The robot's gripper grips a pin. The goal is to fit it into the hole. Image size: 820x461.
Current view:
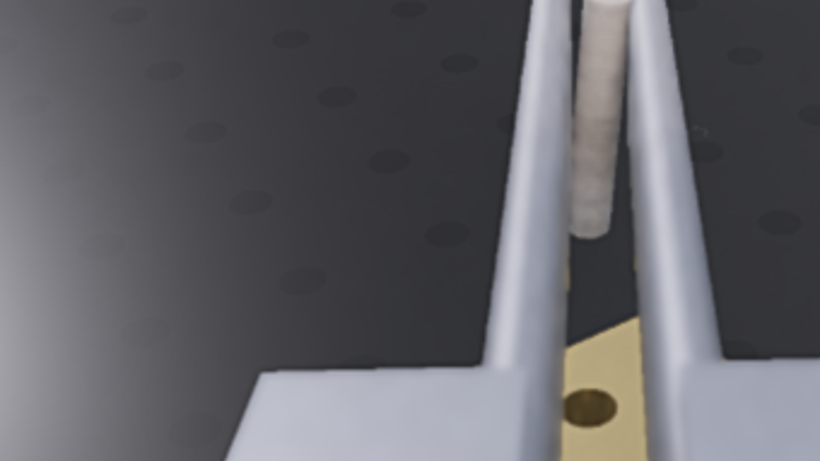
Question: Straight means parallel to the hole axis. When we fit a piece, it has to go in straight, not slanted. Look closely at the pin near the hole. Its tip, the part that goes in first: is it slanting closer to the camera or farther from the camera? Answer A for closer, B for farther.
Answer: A
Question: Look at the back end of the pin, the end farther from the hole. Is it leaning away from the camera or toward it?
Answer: Away
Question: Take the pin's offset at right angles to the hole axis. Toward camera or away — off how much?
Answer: 2.5 mm away from the camera.
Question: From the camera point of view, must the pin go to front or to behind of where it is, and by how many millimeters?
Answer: To front, 2.5 mm
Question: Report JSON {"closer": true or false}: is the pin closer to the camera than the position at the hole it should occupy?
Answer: {"closer": false}
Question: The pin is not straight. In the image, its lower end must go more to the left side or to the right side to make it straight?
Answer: right
